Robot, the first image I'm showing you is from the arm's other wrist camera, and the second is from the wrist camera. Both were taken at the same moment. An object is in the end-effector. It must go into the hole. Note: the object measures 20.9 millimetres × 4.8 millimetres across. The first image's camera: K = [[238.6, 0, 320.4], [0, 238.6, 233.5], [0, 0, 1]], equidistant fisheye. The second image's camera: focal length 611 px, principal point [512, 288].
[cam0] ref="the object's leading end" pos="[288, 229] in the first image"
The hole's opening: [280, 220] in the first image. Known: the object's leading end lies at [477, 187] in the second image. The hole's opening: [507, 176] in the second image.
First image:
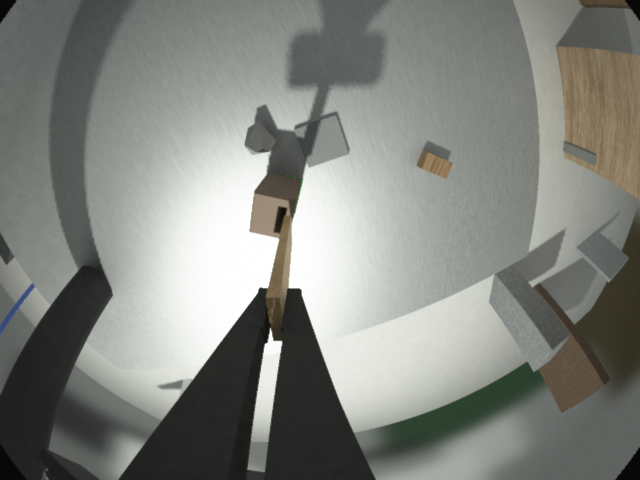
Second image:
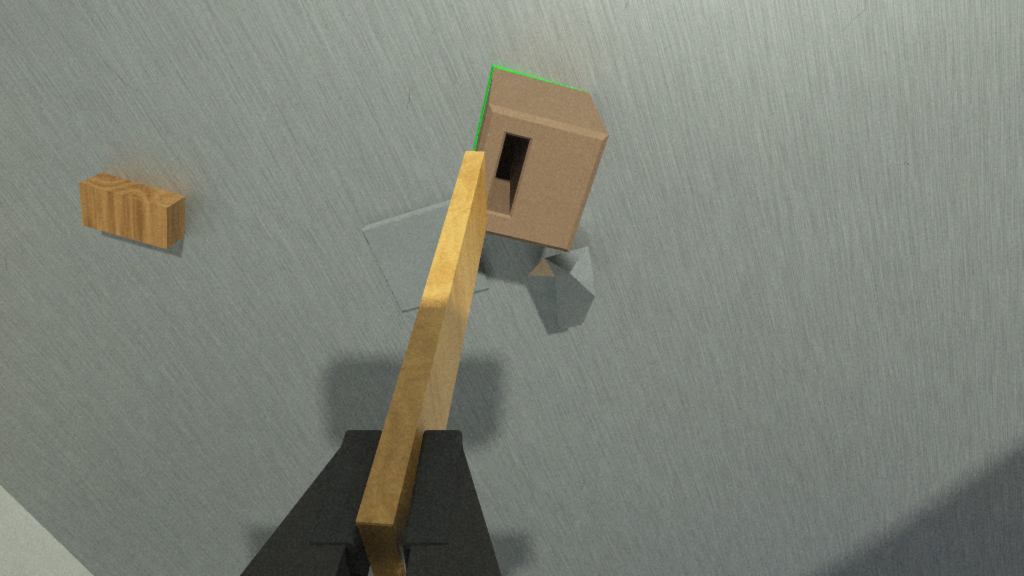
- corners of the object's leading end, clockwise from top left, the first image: [284, 215], [291, 215], [292, 242], [286, 242]
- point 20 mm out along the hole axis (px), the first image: [275, 233]
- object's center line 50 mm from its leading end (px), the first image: [284, 259]
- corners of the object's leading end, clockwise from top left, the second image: [465, 150], [484, 151], [487, 221], [470, 220]
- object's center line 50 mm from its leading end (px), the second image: [445, 317]
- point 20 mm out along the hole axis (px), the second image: [507, 204]
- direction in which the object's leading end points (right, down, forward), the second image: [0.08, -0.64, 0.76]
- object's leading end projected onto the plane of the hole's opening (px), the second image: [479, 172]
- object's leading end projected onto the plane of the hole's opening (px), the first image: [290, 221]
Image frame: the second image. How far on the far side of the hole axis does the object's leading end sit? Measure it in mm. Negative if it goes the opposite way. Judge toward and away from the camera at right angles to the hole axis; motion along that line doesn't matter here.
-1
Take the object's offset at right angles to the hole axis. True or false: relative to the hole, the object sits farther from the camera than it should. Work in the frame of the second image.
False
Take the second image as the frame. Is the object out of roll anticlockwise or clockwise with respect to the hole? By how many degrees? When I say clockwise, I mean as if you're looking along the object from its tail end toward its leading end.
anticlockwise, 14°
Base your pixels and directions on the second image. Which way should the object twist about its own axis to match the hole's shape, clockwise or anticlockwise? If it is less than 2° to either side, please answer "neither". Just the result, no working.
clockwise
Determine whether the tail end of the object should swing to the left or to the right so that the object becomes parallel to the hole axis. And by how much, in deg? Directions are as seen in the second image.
right, 4°
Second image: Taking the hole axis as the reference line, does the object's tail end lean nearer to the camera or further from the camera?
further
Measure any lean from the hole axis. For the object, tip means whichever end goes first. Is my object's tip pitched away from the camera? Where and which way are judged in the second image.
No.
